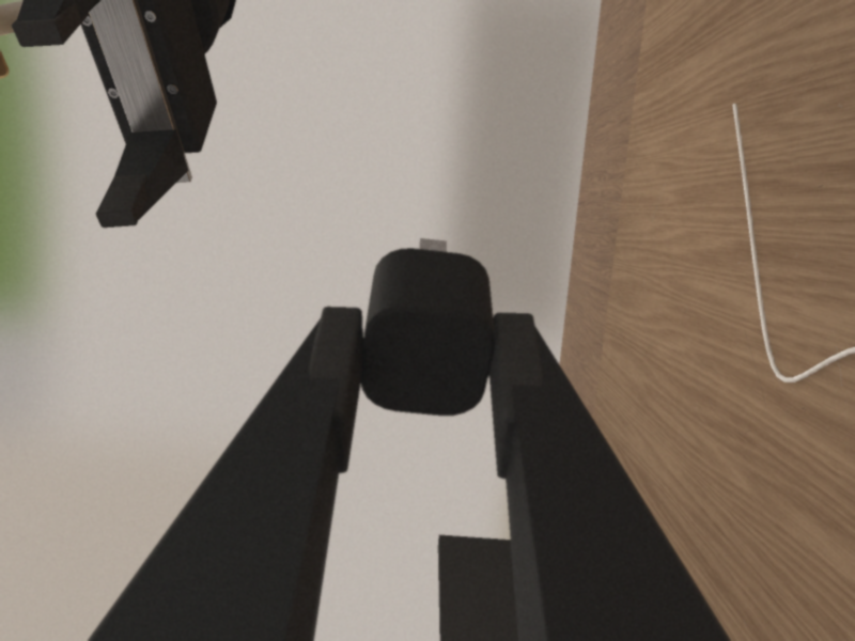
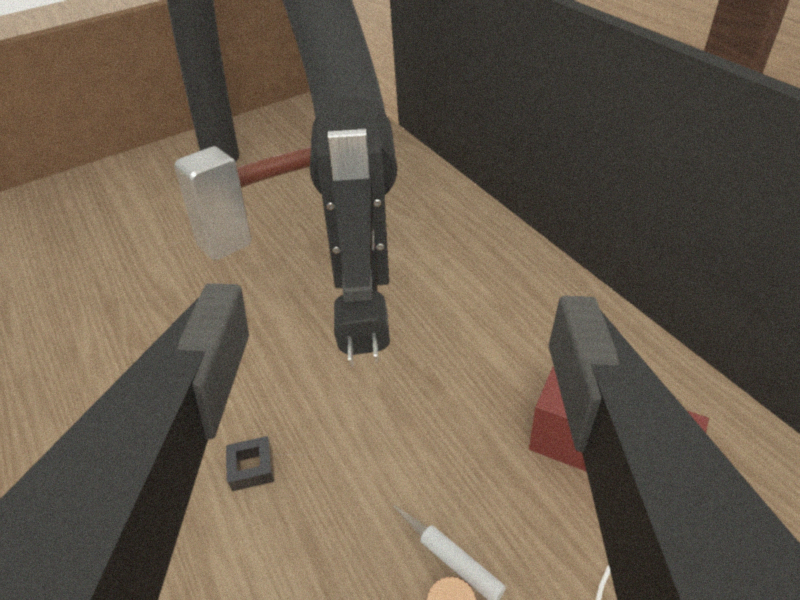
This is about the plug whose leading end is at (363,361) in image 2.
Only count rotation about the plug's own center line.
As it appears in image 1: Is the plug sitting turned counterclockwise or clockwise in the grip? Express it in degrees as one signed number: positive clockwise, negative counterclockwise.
5
